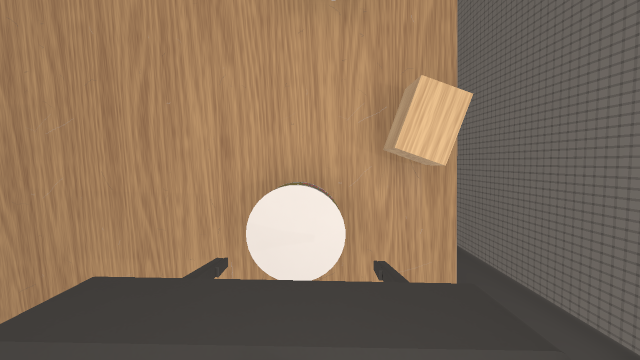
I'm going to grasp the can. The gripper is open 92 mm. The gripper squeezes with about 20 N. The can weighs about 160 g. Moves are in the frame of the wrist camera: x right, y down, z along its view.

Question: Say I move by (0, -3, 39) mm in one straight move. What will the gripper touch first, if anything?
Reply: Nothing

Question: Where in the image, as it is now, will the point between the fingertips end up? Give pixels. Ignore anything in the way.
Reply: (304, 243)

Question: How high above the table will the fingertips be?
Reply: 50 mm

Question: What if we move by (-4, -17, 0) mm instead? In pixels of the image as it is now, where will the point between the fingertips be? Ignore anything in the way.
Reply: (294, 237)

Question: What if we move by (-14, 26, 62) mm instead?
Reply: (290, 269)

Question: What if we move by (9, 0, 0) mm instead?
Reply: (314, 263)

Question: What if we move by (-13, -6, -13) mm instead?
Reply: (276, 261)

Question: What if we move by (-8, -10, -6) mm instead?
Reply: (287, 249)

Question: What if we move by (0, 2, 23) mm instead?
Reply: (303, 255)

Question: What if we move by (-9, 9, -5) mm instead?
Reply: (285, 280)
